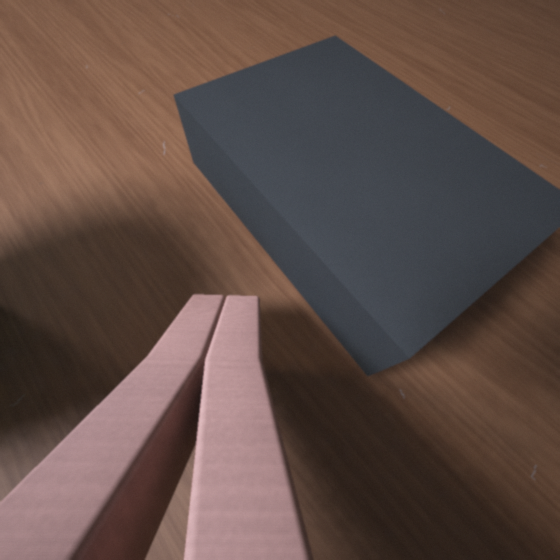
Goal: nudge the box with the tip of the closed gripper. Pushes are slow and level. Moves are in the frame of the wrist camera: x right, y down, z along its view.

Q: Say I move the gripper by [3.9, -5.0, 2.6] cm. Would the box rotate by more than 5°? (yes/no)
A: no
